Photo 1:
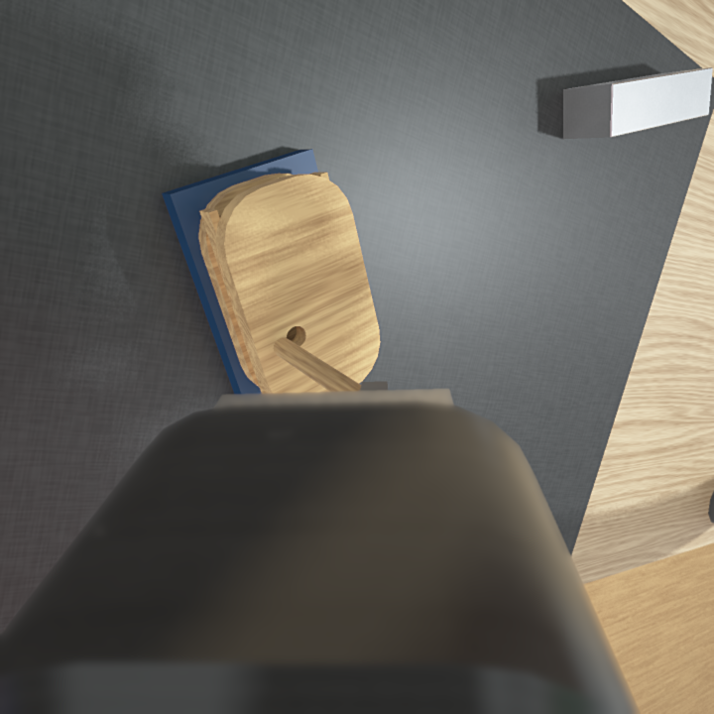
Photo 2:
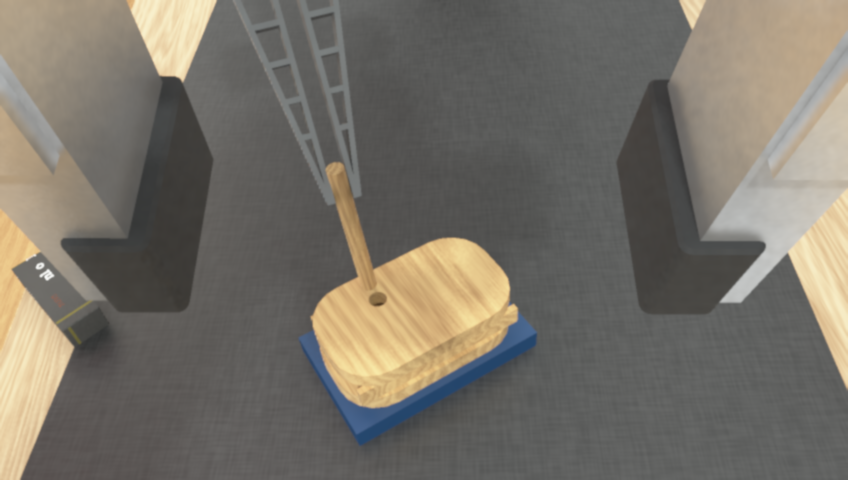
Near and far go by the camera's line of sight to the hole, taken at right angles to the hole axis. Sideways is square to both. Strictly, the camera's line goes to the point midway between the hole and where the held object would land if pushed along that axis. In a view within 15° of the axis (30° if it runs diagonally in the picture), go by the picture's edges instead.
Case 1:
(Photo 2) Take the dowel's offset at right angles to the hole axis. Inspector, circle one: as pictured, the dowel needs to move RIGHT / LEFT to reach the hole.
Right
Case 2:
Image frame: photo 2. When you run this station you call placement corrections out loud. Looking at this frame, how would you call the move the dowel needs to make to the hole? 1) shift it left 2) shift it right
2
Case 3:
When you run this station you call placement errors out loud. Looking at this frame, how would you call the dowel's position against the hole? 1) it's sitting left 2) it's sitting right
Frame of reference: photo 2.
1
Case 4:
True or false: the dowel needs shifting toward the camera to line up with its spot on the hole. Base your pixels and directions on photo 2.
True
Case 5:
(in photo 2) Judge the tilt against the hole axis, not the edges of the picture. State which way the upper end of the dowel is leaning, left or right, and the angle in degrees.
Left, 3 degrees
